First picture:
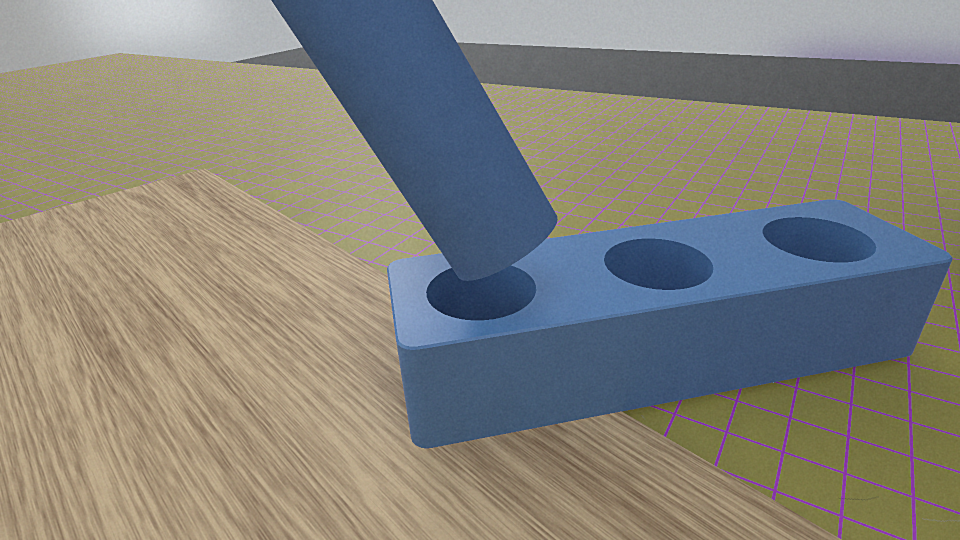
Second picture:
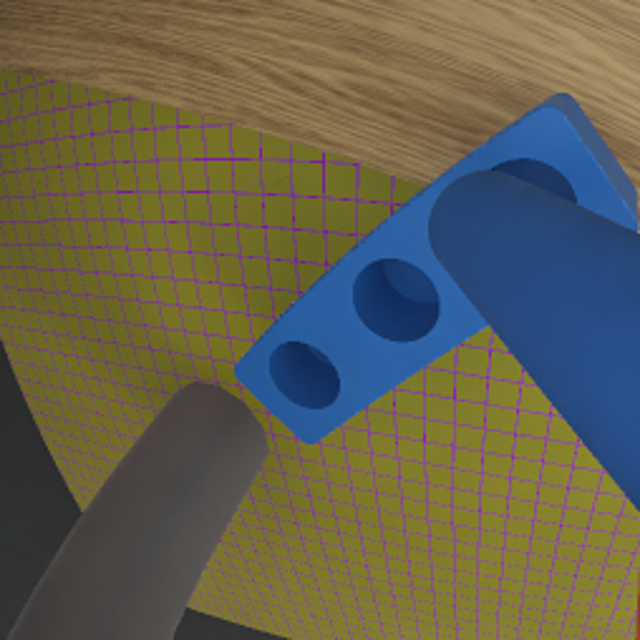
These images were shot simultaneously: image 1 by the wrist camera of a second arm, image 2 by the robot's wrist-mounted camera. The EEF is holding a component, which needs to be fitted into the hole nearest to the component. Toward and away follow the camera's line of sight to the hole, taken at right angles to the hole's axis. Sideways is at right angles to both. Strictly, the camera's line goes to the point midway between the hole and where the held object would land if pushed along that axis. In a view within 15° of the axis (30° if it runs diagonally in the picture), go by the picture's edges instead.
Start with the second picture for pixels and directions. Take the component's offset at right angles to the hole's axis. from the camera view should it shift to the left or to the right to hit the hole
to the right
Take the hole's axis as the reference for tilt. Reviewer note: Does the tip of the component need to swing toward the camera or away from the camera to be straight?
The tip needs to swing 20° toward the camera.
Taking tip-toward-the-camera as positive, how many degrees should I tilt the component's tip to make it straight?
20 degrees
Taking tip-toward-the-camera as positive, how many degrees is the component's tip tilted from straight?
-20 degrees
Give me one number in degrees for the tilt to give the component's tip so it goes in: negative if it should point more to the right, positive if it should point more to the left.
-22°
